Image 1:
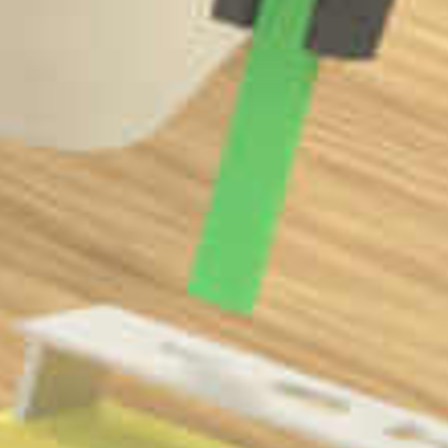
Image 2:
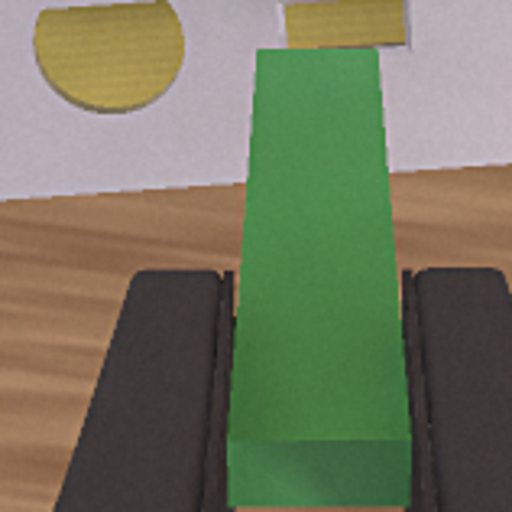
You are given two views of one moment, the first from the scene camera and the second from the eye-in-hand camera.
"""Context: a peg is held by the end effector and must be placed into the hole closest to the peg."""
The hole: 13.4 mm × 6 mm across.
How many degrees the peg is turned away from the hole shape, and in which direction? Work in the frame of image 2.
4.2° clockwise

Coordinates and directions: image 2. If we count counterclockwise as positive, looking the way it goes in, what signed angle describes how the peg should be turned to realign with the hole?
4.2°

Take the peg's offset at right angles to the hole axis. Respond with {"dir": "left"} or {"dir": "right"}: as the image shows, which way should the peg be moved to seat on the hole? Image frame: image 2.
{"dir": "right"}

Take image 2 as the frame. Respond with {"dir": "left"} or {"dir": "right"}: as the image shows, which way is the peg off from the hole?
{"dir": "left"}

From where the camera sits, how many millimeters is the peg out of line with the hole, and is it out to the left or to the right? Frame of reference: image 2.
3 mm, to the left
